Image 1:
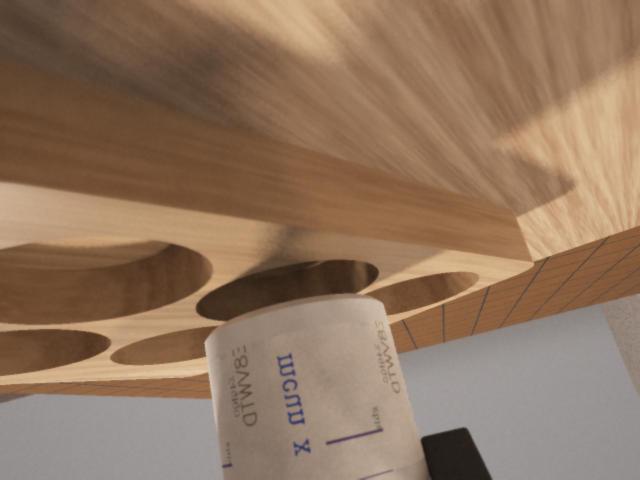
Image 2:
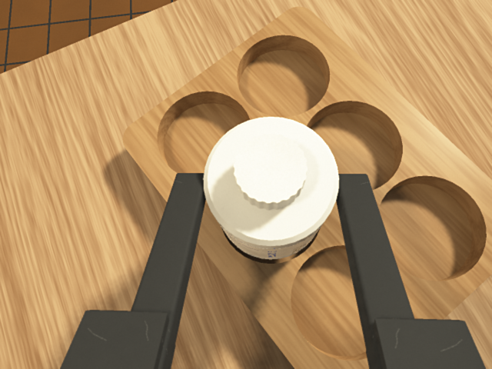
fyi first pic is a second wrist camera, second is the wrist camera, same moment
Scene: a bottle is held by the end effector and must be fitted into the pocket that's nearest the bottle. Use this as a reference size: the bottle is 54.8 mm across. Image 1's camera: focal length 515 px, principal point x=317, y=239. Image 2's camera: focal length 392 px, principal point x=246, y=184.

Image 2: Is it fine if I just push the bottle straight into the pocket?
Yes. It's lined up and straight, so slide it straight in.
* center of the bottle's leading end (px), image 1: x=294, y=321
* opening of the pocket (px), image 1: x=289, y=294
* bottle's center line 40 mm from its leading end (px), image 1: x=323, y=460
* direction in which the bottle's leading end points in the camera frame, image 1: [-0.21, -0.91, 0.35]
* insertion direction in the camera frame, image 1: [-0.21, -0.91, 0.35]
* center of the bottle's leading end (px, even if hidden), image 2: x=270, y=208
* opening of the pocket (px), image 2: x=270, y=211
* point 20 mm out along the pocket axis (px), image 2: x=270, y=203
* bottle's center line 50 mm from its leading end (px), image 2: x=270, y=181
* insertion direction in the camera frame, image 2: [0.06, 0.28, 0.96]
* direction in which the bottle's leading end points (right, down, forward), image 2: [0.06, 0.28, 0.96]
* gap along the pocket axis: 8.5 mm
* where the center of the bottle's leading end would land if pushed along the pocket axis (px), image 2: x=270, y=211
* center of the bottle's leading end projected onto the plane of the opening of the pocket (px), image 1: x=289, y=294

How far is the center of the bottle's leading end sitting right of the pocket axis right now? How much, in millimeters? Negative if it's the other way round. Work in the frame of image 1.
0.0
